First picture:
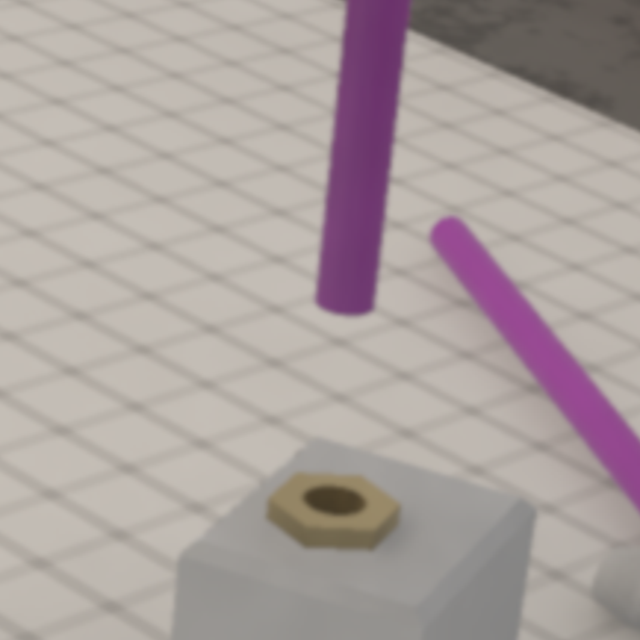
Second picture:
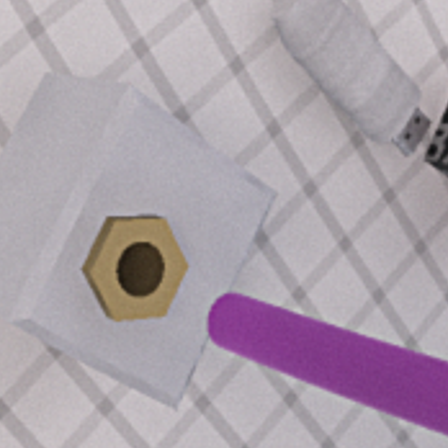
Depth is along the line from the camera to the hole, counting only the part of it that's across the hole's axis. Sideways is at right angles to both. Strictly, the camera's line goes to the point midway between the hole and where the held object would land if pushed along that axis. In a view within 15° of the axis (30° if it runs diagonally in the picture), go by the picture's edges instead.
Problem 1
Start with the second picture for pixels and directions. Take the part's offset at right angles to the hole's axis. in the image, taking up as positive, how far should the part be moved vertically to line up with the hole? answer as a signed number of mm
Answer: +1.9 mm
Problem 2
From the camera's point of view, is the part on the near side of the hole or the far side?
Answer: The near side.
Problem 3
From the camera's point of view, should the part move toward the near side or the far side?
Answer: Toward the far side.
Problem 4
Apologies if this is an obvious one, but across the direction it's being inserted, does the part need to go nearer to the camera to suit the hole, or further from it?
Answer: further
